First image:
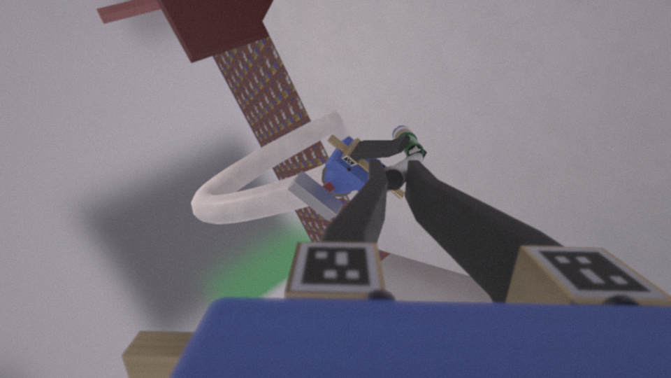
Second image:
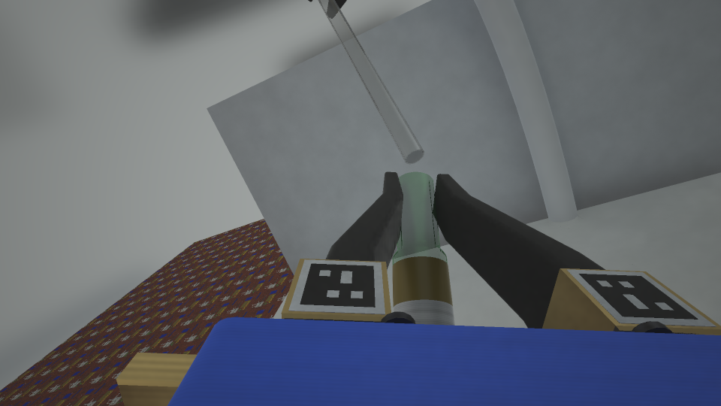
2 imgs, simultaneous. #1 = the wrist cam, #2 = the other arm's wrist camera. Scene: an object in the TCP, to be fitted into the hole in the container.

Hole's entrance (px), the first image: [414, 151]
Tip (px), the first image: [417, 158]
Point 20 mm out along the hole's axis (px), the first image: [419, 158]
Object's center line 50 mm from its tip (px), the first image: [412, 162]
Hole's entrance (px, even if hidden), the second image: [414, 183]
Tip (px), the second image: [414, 156]
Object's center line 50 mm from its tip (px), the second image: [374, 86]
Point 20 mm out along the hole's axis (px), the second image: [411, 148]
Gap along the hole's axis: 13.4 mm
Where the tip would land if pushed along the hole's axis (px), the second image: [416, 181]
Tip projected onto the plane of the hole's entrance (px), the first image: [413, 153]

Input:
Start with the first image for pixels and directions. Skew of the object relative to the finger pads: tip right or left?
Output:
Right

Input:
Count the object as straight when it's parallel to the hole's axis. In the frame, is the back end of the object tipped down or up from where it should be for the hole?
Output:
up

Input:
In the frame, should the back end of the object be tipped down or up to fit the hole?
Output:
down

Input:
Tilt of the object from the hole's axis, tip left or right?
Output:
Right

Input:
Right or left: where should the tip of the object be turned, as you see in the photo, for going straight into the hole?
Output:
left

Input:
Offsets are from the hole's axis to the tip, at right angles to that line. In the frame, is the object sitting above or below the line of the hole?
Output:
Below
